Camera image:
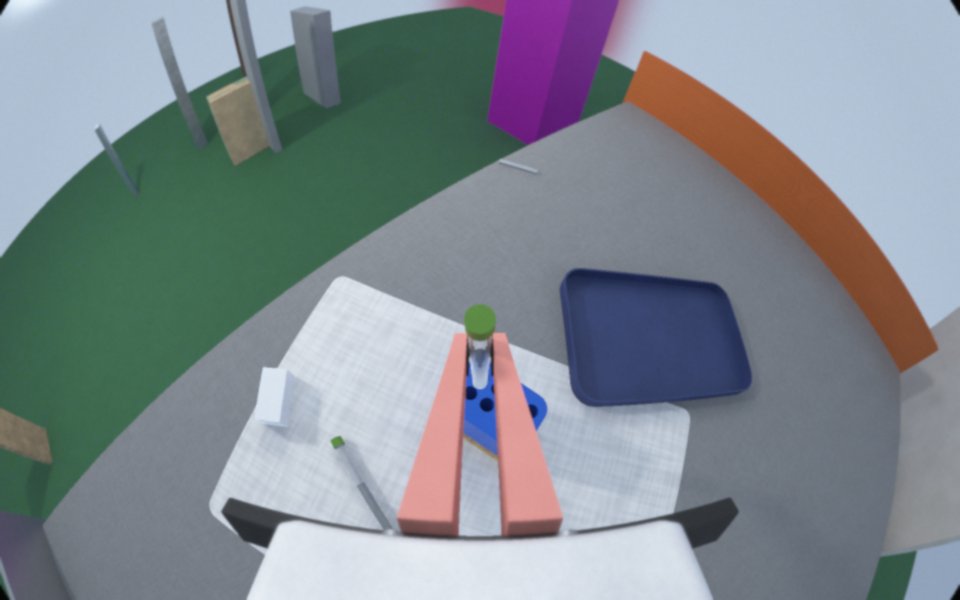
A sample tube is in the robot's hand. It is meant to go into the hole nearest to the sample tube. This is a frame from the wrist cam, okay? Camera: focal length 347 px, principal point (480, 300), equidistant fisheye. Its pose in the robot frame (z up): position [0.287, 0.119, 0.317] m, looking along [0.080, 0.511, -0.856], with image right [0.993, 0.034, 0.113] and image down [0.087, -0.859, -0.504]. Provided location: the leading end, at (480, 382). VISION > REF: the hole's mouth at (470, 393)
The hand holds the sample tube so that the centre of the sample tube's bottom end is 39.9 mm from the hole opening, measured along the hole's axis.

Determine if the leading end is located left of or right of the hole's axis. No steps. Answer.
right
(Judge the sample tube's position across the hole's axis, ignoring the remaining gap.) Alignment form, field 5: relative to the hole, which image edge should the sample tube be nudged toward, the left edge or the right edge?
Left edge
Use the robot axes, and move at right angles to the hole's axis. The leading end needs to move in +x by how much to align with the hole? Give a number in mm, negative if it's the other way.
-3
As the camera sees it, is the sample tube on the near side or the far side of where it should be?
the near side
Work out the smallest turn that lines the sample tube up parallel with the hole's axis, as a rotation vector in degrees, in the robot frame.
[-5, 6, 0]
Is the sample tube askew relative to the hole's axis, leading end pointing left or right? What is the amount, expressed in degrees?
5° right
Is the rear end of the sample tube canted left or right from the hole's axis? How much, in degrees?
5° left
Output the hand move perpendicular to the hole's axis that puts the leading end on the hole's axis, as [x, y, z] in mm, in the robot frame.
[-2.8, 3.2, 0.0]
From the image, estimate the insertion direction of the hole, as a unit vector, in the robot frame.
[0.00, 0.00, -1.00]
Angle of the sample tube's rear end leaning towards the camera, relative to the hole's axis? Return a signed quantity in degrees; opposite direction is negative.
7
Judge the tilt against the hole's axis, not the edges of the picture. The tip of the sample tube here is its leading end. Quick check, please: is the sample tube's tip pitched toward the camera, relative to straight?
No
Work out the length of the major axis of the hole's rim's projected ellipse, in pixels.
15
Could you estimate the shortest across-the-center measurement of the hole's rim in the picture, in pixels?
14
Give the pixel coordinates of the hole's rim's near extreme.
(467, 399)
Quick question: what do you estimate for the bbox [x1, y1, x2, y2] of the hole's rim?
[462, 386, 477, 400]
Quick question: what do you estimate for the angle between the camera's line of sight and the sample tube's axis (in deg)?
12
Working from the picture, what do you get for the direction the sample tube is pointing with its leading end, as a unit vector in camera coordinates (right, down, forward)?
[0.00, 0.44, 0.90]
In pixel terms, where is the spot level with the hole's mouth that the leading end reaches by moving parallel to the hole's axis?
(473, 397)
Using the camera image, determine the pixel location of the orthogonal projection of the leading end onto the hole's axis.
(475, 376)
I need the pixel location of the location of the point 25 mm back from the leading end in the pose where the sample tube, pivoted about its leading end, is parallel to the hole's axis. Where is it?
(485, 369)
